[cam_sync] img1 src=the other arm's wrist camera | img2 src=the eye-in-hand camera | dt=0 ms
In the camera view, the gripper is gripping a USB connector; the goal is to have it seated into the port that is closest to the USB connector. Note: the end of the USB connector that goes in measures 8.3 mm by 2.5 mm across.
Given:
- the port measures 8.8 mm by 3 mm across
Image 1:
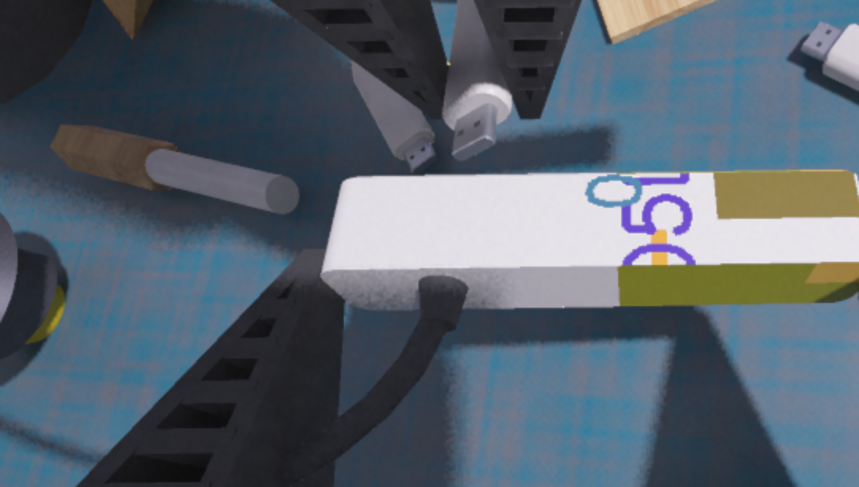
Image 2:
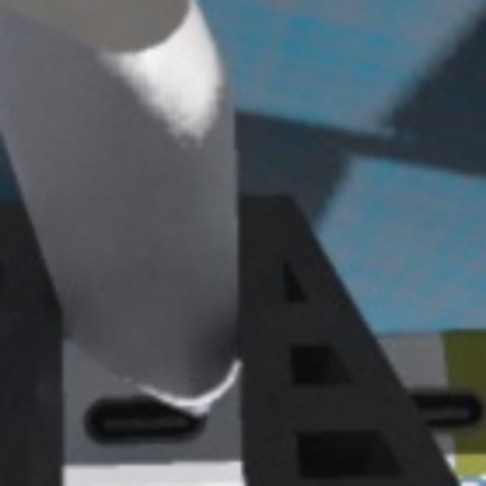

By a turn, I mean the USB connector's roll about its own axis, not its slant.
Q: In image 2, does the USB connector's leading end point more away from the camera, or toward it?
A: Away
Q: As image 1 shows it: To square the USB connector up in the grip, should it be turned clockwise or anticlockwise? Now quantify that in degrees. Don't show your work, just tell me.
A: Clockwise, 31 deg
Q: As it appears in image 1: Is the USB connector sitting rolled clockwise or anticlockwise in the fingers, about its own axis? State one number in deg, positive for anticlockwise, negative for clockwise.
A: 31
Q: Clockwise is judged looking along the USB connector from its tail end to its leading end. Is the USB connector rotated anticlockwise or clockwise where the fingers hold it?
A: Clockwise
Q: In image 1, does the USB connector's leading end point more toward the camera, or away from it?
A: Toward
